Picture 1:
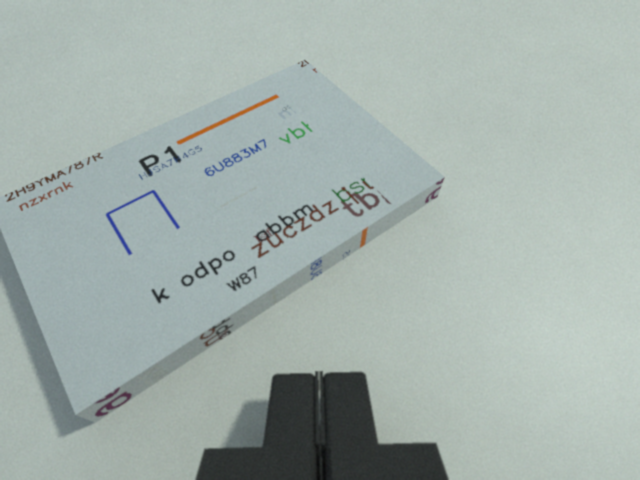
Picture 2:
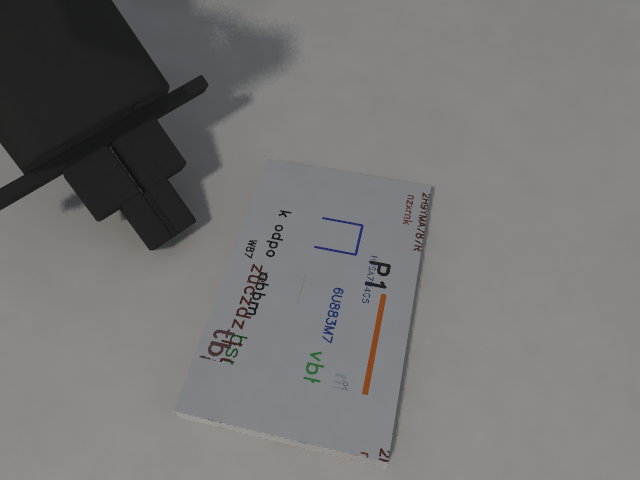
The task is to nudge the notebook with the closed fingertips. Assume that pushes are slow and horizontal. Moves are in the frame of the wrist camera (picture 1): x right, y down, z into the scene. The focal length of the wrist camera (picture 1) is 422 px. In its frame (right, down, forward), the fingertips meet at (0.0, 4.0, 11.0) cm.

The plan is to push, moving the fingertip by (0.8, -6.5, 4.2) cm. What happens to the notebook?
It slides, and turns counterclockwise by about 25° (seen from above).

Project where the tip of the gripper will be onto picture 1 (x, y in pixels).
(341, 171)

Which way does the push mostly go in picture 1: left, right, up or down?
up

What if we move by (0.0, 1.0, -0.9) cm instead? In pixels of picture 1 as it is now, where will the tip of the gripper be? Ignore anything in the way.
(319, 447)

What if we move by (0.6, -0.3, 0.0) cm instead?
(342, 380)

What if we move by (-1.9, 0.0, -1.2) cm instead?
(236, 412)

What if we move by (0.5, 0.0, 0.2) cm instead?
(339, 390)

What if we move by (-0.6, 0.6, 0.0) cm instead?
(295, 418)
